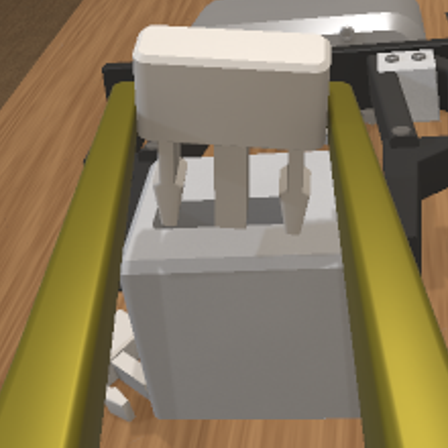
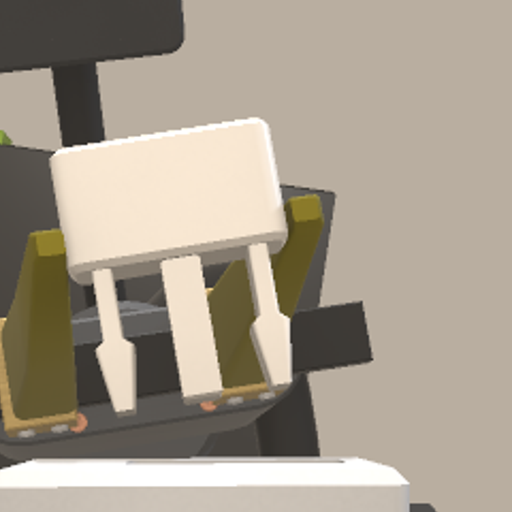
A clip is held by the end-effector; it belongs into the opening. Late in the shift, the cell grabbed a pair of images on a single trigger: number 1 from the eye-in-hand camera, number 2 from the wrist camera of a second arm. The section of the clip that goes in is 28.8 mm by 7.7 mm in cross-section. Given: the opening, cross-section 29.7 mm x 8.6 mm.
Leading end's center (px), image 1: (232, 214)
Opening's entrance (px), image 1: (224, 212)
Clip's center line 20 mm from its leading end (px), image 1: (232, 133)
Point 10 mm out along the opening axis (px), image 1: (217, 172)
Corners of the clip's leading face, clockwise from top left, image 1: (167, 195), (301, 204), (300, 235), (161, 225)
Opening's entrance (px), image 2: (235, 461)
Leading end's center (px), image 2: (203, 400)
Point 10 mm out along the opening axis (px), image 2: (235, 389)
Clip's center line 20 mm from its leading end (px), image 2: (180, 268)
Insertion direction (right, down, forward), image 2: [0.00, 1.00, 0.03]
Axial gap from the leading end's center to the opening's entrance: 9 mm
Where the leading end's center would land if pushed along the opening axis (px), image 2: (203, 458)
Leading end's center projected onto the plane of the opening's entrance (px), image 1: (239, 250)
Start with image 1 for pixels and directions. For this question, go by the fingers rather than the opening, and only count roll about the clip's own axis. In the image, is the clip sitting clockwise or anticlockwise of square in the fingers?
clockwise
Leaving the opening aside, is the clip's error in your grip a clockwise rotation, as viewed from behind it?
Yes
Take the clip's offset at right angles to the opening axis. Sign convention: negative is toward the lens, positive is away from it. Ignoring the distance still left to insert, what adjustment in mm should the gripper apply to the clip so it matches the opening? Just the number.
12
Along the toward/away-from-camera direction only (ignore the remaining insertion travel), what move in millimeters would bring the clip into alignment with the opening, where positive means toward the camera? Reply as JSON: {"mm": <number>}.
{"mm": -12}
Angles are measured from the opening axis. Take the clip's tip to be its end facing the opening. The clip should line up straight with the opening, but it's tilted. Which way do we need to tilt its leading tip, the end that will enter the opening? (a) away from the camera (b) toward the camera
b
